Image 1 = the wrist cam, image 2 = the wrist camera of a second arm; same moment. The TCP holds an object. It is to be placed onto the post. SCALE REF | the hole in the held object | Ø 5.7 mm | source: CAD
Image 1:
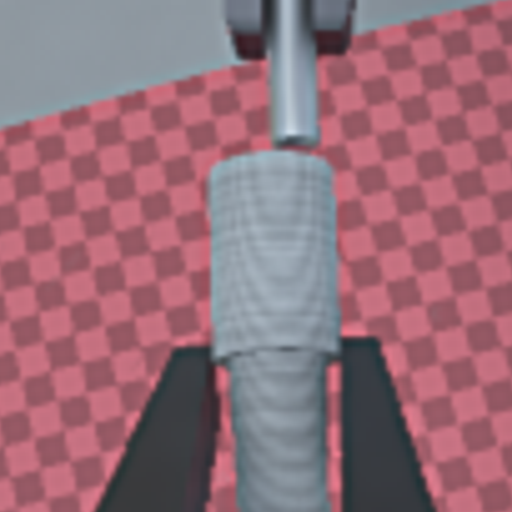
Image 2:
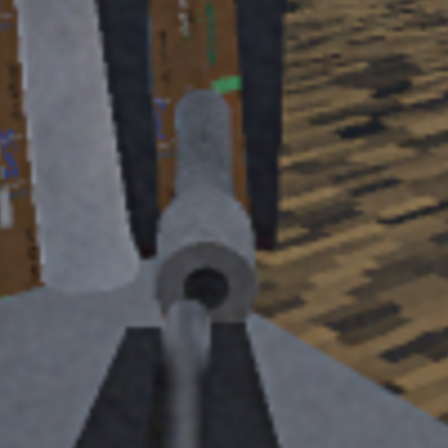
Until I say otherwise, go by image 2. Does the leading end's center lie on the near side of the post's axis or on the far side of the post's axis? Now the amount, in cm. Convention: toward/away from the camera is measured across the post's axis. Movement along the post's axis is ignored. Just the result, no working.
near side, 0.24 cm

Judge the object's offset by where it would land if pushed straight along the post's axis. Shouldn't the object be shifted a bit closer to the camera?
No

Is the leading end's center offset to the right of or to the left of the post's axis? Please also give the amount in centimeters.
right, 0.23 cm

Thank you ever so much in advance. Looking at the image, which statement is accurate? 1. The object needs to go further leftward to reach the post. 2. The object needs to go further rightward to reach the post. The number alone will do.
1
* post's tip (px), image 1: (295, 151)
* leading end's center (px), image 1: (271, 171)
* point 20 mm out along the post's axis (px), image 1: (302, 340)
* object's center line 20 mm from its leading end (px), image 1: (277, 365)
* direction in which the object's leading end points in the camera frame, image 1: [-0.05, -0.98, 0.20]
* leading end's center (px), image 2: (206, 289)
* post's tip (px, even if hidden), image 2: (187, 317)
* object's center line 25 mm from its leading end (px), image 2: (204, 221)
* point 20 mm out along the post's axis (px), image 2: (188, 257)
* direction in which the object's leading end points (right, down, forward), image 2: [0.08, 0.42, -0.90]
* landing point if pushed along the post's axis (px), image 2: (206, 298)
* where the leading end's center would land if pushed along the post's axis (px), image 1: (270, 145)
